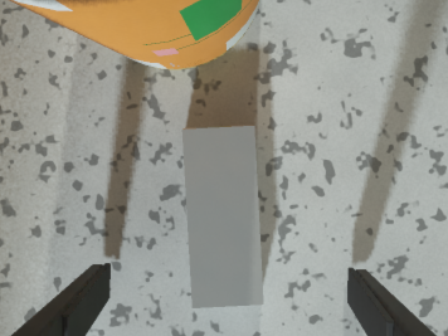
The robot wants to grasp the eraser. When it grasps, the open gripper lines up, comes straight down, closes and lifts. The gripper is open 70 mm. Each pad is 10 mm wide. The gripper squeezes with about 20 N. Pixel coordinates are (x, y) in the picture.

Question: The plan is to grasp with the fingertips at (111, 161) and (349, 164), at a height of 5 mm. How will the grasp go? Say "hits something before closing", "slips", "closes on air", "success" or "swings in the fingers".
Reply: success
